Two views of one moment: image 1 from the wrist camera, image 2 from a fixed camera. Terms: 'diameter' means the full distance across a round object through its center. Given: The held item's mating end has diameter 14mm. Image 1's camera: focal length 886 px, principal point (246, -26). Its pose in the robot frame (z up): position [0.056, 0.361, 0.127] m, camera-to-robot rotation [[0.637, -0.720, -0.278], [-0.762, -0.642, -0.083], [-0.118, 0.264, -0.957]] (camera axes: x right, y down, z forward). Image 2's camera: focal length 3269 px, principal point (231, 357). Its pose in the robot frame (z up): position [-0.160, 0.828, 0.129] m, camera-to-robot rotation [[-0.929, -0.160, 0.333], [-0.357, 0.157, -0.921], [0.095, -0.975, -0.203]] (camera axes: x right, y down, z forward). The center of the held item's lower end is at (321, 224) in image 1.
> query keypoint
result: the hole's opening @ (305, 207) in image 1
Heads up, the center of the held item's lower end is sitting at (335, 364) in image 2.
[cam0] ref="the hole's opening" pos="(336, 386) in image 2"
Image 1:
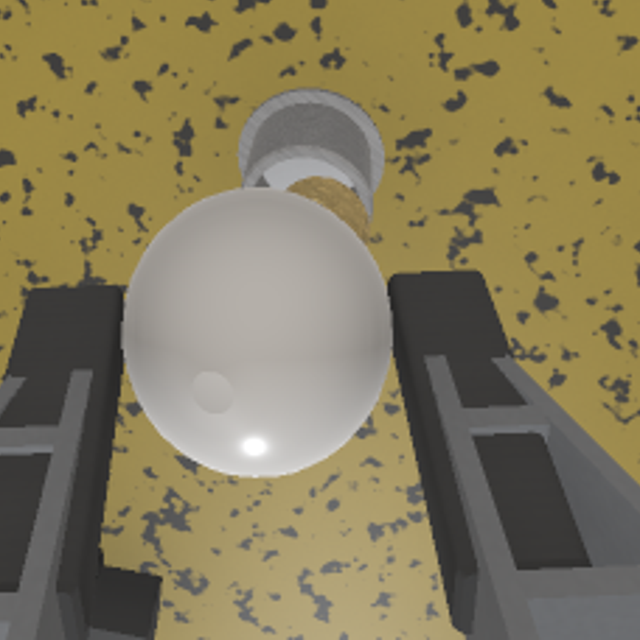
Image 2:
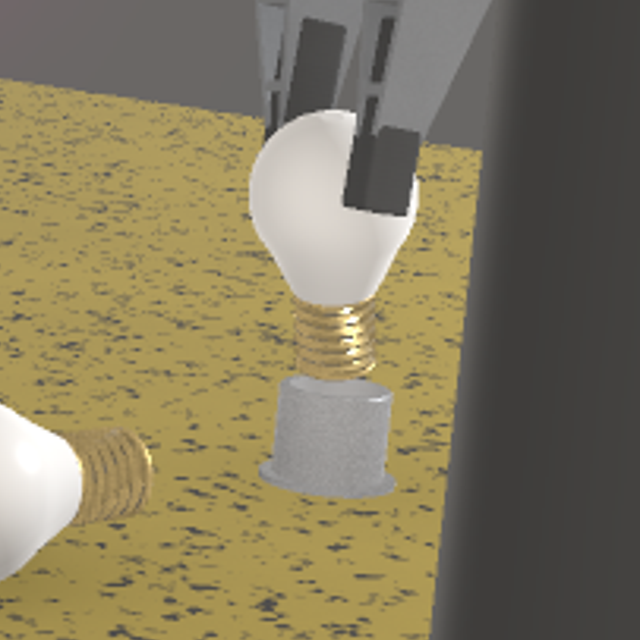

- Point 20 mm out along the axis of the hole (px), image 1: (295, 295)
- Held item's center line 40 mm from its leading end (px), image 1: (228, 368)
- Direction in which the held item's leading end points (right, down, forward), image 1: [0.30, -0.07, 0.95]
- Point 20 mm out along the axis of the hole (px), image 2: (348, 268)
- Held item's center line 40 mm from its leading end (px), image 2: (332, 141)
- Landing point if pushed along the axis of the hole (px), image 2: (333, 383)
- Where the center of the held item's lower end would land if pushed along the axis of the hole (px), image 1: (322, 212)

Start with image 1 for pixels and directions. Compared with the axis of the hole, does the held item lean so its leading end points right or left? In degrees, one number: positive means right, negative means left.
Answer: +11

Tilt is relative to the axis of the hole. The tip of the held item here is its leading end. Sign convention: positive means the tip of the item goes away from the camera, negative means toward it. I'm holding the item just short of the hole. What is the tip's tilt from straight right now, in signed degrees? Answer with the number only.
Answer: 11

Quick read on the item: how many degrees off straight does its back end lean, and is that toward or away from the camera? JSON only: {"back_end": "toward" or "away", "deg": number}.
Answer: {"back_end": "toward", "deg": 11}

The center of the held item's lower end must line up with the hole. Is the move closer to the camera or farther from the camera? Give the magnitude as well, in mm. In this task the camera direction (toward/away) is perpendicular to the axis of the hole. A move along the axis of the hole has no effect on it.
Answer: Closer, 0.4 mm
